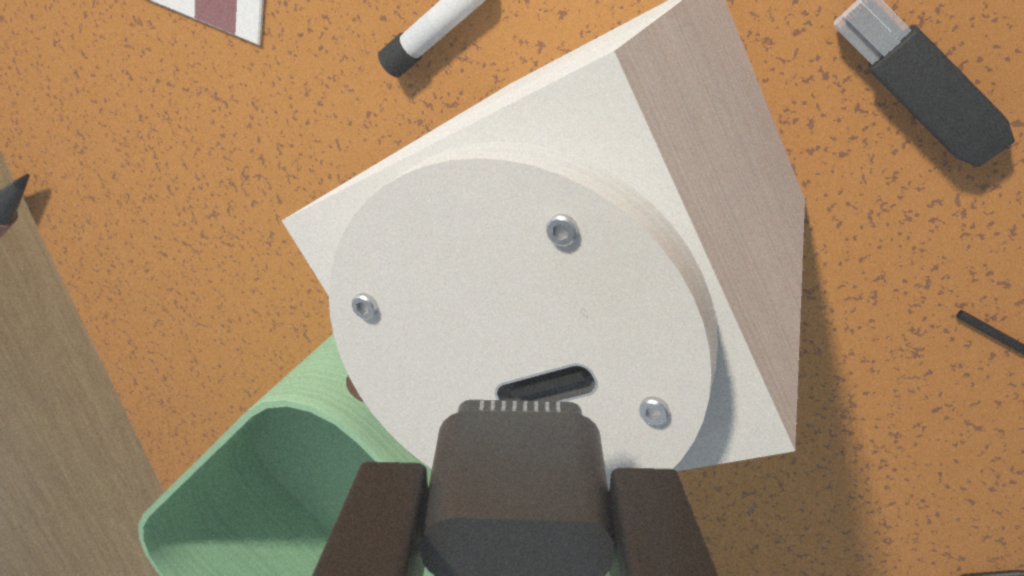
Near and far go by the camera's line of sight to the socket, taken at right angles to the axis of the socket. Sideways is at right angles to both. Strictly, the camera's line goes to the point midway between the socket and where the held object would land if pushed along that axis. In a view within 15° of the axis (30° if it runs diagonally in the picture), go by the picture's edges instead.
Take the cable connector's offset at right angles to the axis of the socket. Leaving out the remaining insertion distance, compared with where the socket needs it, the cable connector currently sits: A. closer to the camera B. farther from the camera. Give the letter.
A
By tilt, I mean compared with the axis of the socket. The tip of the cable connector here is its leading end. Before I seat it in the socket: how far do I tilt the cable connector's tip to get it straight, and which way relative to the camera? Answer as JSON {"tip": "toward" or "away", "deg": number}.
{"tip": "toward", "deg": 11}
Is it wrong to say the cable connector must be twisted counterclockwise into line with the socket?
No
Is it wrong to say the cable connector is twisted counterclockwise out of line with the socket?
Yes
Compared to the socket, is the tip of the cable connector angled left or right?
Left.
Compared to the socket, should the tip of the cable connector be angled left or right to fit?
Right.
